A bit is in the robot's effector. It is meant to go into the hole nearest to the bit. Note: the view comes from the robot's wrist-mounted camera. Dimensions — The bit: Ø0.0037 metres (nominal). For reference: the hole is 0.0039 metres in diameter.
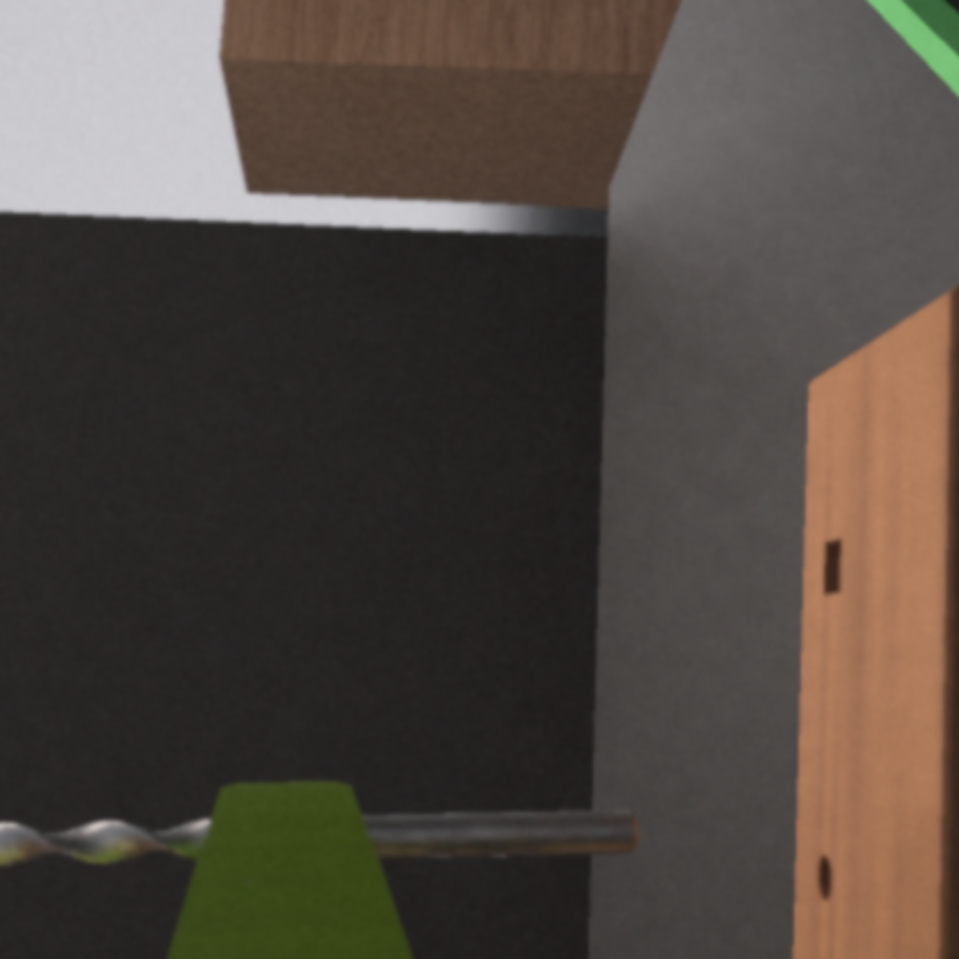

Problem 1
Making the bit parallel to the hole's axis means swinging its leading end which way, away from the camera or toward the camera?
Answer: Toward
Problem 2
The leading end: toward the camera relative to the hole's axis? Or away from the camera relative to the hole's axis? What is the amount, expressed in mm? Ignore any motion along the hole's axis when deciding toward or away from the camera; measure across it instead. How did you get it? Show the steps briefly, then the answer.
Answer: Leading end at (634, 831), hole at (824, 878)
Gap along the axis ≈ 17.5 mm
Pushed straight in, it lands at (839, 846)
Its miss has a component of 15.0 px toward the camera
Scale that way ≈ 3.58 px/mm
Offset = 15.0 / 3.58 = 4.2 mm
=> 4.2 mm toward
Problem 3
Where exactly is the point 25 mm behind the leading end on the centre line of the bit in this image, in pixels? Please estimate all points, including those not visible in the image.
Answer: (348, 837)
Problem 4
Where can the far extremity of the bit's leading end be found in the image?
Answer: (629, 831)
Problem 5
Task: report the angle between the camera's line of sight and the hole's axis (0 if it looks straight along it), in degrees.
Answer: 73
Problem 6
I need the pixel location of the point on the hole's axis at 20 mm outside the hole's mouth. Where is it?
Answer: (596, 861)
